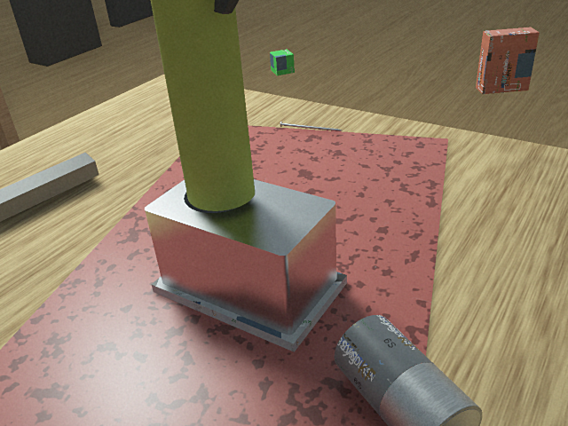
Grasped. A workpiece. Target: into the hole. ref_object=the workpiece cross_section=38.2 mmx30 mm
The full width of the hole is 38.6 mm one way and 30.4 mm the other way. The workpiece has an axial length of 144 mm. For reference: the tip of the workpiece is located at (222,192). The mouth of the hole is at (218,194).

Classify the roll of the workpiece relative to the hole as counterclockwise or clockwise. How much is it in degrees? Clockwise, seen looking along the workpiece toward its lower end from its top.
Clockwise, 15°

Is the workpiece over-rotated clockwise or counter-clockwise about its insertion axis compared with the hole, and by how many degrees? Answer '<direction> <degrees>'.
clockwise 15

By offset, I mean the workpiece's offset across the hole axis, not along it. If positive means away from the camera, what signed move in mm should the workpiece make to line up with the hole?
+3.5 mm
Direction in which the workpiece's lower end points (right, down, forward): [0.06, 0.83, 0.55]

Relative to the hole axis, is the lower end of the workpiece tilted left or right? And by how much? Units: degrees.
0°

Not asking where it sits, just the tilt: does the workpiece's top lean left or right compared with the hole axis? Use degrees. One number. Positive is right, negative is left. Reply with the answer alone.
0
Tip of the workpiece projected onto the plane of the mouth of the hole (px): (222,196)
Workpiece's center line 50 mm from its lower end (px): (209,107)

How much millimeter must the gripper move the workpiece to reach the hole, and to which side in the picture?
2.3 mm to the left

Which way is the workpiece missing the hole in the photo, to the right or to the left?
It's missing it to the right.
